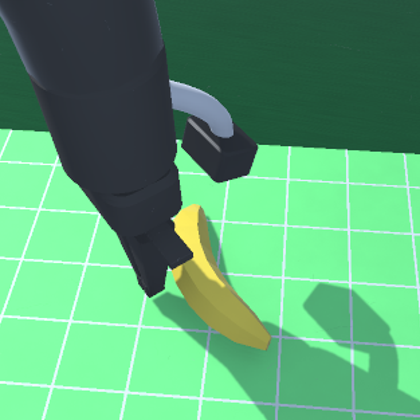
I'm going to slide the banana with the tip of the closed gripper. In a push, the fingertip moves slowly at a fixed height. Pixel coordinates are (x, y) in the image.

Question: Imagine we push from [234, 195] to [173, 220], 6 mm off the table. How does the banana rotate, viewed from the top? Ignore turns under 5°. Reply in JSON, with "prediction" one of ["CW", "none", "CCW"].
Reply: {"prediction": "CCW"}
